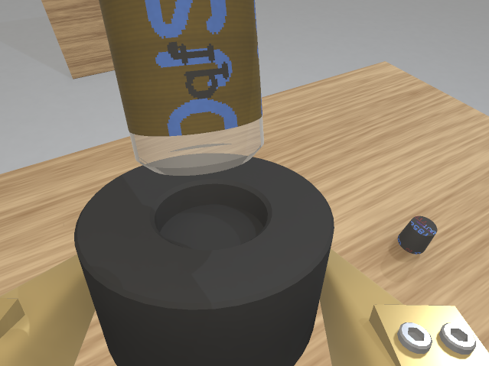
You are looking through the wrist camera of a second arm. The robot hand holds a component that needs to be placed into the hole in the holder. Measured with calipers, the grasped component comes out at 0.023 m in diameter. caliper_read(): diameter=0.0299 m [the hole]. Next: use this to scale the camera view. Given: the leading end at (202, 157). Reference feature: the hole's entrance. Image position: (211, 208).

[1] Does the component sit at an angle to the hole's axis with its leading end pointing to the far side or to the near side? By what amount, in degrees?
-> 9° to the near side

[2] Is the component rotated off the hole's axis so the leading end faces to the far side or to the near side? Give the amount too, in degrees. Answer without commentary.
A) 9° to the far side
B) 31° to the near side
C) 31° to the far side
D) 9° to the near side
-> D

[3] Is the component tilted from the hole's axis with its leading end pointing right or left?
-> Right

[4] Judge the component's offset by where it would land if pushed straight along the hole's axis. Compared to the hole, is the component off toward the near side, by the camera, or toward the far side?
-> Toward the near side, 16.5 mm.

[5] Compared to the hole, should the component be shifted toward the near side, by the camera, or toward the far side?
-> Toward the far side, 16.5 mm.
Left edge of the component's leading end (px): (150, 163)
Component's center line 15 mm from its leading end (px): (189, 71)
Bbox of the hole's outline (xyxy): [154, 180, 267, 246]
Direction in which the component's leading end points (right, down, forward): [0.09, 0.93, 0.37]
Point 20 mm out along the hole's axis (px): (209, 138)
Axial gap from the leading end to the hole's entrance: 23.1 mm
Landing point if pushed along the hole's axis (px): (206, 251)
